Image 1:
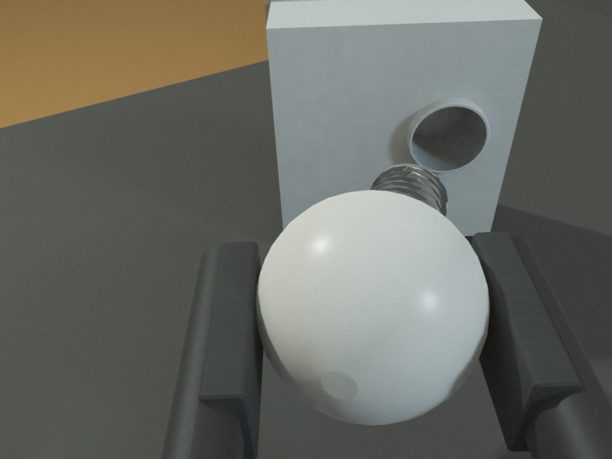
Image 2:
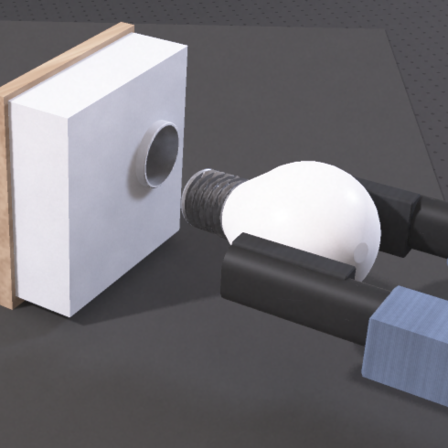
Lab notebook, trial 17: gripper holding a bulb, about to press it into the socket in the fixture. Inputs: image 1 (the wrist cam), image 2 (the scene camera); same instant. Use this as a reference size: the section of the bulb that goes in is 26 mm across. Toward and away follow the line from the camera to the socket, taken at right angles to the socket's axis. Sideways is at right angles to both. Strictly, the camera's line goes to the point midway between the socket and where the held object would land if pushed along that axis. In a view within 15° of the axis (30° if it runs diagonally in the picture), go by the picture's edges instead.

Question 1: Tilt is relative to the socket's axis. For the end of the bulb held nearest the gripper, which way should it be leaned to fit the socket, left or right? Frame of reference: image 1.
right

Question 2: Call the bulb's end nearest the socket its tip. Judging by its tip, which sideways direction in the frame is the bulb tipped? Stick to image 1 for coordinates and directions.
Right

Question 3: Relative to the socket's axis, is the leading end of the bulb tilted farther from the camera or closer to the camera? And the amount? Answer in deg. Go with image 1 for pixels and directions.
Farther, 16°

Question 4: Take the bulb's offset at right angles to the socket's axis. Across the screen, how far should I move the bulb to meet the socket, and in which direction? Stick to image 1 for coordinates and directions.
18.8 mm to the right

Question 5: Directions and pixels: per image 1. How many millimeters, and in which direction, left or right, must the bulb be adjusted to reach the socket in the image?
18.8 mm, right
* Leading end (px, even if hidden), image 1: (408, 197)
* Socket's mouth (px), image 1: (448, 140)
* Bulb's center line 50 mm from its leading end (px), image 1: (376, 284)
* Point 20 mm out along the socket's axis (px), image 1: (460, 170)
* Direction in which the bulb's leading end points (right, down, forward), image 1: [0.32, -0.49, 0.81]
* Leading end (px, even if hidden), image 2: (202, 197)
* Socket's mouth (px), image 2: (162, 155)
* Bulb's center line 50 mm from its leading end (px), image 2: (289, 228)
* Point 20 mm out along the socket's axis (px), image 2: (202, 167)
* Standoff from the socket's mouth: 3.15 cm
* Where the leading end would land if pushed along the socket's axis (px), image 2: (138, 177)
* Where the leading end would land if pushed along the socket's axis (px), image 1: (396, 147)

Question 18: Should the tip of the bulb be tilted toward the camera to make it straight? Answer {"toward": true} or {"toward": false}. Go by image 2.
{"toward": true}

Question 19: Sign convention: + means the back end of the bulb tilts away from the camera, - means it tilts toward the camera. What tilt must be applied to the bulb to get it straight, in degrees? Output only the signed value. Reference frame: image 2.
+20
